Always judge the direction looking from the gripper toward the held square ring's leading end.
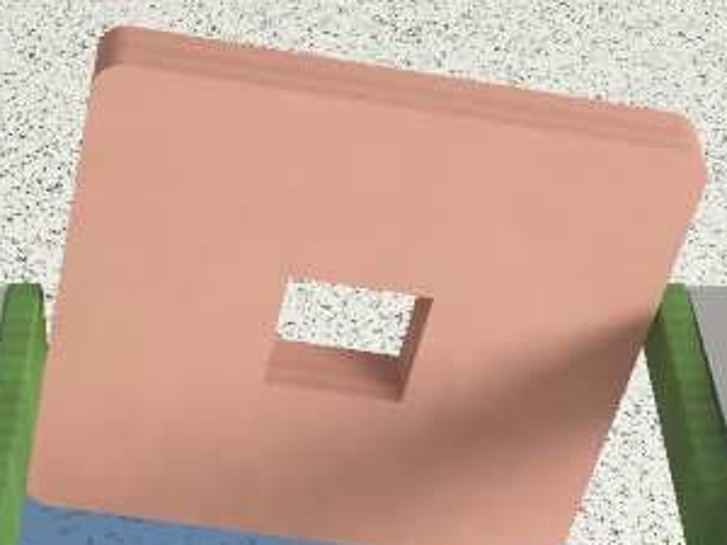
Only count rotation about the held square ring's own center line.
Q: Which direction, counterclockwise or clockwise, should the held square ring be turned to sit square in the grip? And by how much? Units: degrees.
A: 11 degrees counterclockwise

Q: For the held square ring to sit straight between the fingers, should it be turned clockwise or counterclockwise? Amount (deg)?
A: 11 degrees counterclockwise
